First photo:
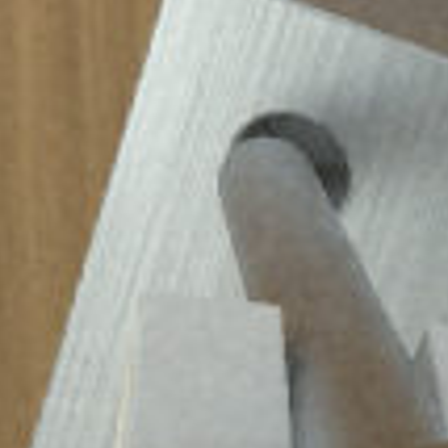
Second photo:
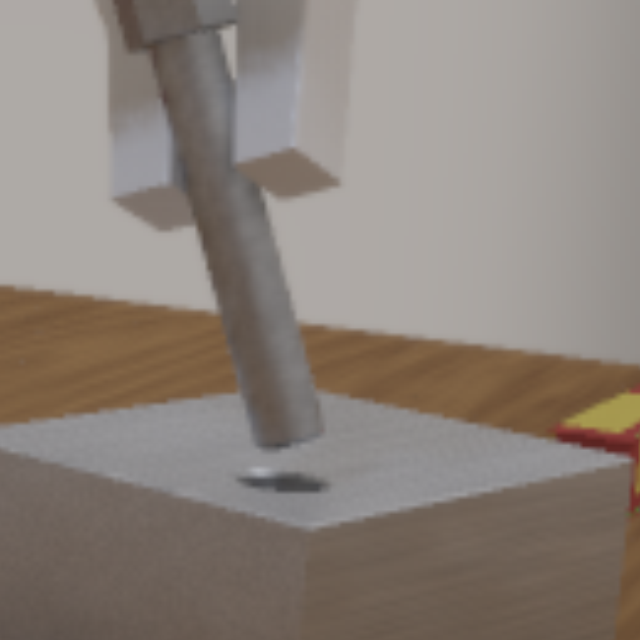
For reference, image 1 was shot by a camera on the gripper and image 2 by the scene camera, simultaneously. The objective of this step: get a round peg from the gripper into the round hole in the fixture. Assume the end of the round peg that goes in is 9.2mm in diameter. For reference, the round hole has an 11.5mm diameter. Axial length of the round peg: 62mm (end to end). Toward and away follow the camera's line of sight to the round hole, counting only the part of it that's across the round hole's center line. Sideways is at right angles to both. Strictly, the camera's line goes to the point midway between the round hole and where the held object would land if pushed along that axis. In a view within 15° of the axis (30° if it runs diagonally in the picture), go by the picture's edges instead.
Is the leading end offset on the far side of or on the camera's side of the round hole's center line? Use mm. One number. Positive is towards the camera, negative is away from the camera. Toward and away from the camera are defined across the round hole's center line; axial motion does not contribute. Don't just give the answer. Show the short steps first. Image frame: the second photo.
The second photo: leading end at (291, 443), round hole at (282, 481)
The first photo: leading end at (265, 182), round hole at (288, 173)
Let g be the gap along the axis, d the offset away from the second photo's camera, and s the offset to the right in the second photo
s ≈ 0.8 mm
In the second photo it looks 4.9 mm out along the axis: 0.98 g + 0.21 d = 4.9
In the first photo it looks -1.5 mm across the axis (right is positive): 0.7 d - 0.72 s = -1.5
Solving: g = 5.3 mm, d = -1.3 mm
So: 1.3
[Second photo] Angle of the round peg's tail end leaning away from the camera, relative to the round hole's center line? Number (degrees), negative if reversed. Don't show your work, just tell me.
4
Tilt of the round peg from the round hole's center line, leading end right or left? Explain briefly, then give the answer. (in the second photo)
Leading end at (291, 443)
50 mm back along its center line: (189, 60)
If it were straight, that would be at (325, 45)
The difference has a component of 135.2 px left
At about 8.08 px/mm, that's 135.2 / 8.08 = 16.7 mm
Its tail end leans asin(16.7 / 50) = 20° that way, so its leading end points right
So: Right
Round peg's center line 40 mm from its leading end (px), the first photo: (360, 425)
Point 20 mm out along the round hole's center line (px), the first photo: (243, 266)
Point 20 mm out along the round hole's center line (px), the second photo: (295, 327)
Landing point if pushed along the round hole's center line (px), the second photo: (288, 484)
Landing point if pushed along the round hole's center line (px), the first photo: (276, 161)
